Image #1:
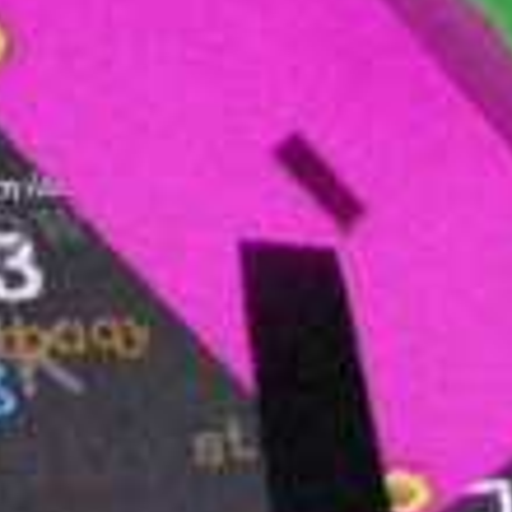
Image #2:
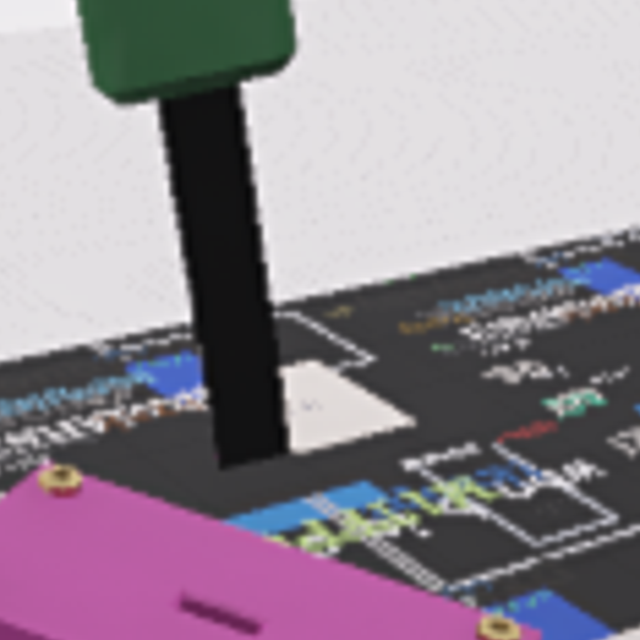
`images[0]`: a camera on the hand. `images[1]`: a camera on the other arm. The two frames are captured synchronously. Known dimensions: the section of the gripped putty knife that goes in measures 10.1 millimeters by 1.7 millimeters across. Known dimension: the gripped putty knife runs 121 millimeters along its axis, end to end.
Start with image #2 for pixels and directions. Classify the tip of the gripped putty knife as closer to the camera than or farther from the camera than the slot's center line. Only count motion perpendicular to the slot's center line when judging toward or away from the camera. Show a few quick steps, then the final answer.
Image #2: tip at x=255, y=461, slot at x=219, y=612
Image #1: tip at x=286, y=246, slot at x=319, y=184
Let g be the gap along the axis, d the offset away from image #2's camera, and s the offset to the right in image #2
s ≈ 1.9 mm
In image #2 it looks 20.2 mm out along the axis: 0.84 g + 0.54 d = 20.2
In image #1 it looks 6.8 mm out along the axis: 0.35 g + 0.91 d - 0.24 s = 6.8
Solving: g = 25.1 mm, d = -1.7 mm
Final answer: Closer

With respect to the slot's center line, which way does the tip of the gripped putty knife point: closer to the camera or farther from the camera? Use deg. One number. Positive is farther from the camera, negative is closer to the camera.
-6

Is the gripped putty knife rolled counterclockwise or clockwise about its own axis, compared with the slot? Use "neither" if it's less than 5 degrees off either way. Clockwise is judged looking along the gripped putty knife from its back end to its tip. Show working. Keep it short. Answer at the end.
Across its tip, its midline runs from x=219, y=469 to x=290, y=452
Matched to the slot, that would run from x=222, y=460 to x=289, y=461
So it's rolled about 38° counterclockwise
Final answer: Counterclockwise

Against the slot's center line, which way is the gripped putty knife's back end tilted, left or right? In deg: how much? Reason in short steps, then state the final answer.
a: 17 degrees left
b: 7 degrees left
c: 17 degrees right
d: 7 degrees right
Tip at x=255, y=461
50 mm back along its center line: x=190, y=43
If it were straight, that would be at x=315, y=54
The difference has a component of 127.1 px left
At about 8.91 px/mm, that's 127.1 / 8.91 = 14.3 mm
Its back end leans asin(14.3 / 50) = 17° that way, so its tip points right
Final answer: a

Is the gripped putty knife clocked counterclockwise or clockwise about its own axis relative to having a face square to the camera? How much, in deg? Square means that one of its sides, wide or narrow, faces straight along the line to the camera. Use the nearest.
Hard to tell from this view: probably between 3 degrees counterclockwise and 36 degrees counterclockwise. A closer look or another angle would help.

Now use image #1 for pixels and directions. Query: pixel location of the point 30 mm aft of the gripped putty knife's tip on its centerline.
x=320, y=442

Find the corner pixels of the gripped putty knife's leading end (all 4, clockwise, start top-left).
x=238, y=238, x=335, y=247, x=333, y=253, x=237, y=245

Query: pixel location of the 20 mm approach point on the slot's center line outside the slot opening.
x=301, y=248

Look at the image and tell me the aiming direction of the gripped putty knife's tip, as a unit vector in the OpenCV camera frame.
[-0.19, -0.55, 0.81]

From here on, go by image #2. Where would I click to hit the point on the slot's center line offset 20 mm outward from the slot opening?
x=237, y=487

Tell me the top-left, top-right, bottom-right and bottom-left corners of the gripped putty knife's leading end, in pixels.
x=219, y=468, x=289, y=451, x=291, y=453, x=220, y=470

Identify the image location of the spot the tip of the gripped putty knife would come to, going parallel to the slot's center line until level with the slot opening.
x=231, y=620

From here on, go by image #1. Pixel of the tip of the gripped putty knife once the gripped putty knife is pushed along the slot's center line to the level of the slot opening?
x=311, y=165

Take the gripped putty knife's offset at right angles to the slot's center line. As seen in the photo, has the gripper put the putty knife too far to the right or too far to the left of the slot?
It has put it too far to the left.

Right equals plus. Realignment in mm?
1.5 mm
